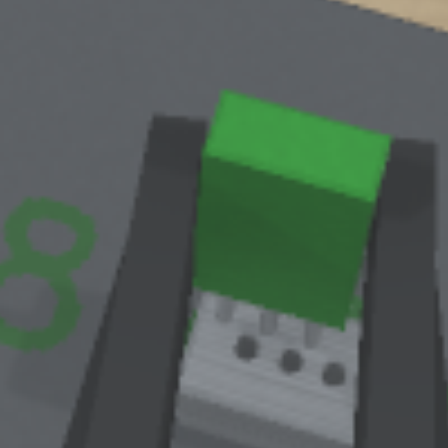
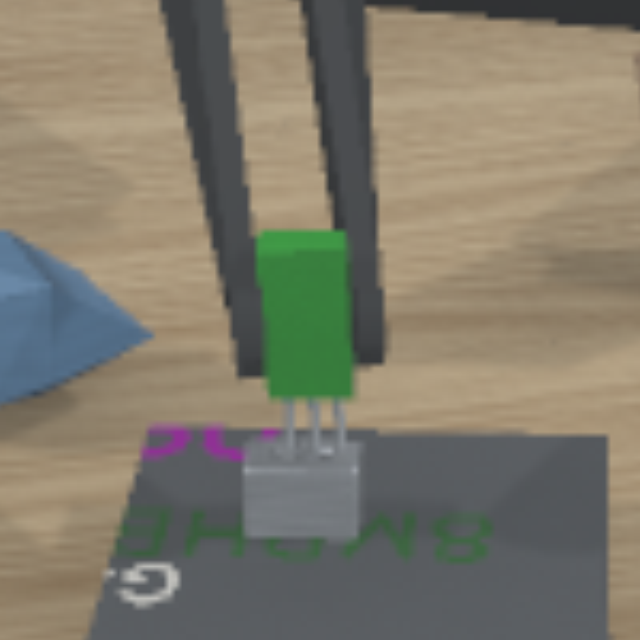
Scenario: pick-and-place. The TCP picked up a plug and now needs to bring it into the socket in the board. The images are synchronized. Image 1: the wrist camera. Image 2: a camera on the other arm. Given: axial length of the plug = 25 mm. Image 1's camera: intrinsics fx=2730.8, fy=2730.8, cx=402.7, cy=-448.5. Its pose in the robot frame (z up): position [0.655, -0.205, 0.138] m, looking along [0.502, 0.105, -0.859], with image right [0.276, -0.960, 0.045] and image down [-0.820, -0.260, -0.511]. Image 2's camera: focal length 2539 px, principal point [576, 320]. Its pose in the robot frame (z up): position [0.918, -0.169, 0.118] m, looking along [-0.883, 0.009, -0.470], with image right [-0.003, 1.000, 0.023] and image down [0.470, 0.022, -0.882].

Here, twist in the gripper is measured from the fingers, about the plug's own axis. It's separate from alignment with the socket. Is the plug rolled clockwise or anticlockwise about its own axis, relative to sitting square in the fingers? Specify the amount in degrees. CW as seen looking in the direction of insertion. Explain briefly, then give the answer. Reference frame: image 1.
Across its lower end, its midline runs from [216, 313] to [319, 342]
Square in the fingers, that would run from [214, 322] to [320, 333]
So it's rolled about 10° clockwise
=> Clockwise, 10°
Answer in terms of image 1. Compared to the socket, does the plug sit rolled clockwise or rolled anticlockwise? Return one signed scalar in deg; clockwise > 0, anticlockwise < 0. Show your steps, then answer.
Across its lower end, its midline runs from [216, 313] to [319, 342]
Matched to the socket, that would run from [217, 312] to [318, 343]
So it's rolled about 1° anticlockwise
=> -1
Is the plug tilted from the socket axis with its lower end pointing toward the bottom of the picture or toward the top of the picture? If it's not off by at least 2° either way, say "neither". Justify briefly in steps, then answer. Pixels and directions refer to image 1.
Lower end at [267, 327]
20 mm back along its center line: [290, 186]
If it were straight, that would be at [268, 220]
The difference has a component of 35.2 px toward the top of the picture
At about 19.62 px/mm, that's 35.2 / 19.62 = 1.8 mm
Its tail end leans asin(1.8 / 20) = 5° that way, so its lower end points toward the bottom of the picture
=> Down
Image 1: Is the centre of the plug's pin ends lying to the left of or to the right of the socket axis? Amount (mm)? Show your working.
Lower end at [267, 327], socket at [290, 360]
Gap along the axis ≈ 1.2 mm
Pushed straight in, it lands at [267, 333]
Its miss has a component of 23.2 px to the left
Scale that way ≈ 17.75 px/mm
Offset = 23.2 / 17.75 = 1.3 mm
=> Left, 1.3 mm
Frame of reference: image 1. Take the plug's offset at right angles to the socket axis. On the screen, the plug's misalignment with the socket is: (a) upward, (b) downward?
(a) upward
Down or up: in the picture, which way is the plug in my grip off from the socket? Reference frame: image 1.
up
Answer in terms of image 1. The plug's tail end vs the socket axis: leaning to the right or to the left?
Right
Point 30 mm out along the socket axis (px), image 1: [296, 196]
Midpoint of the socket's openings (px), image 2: [301, 453]
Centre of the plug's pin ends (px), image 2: [316, 449]
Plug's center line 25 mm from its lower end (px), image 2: [301, 242]
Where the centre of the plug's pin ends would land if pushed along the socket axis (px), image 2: [317, 459]
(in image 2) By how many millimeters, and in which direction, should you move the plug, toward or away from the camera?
1.3 mm away from the camera
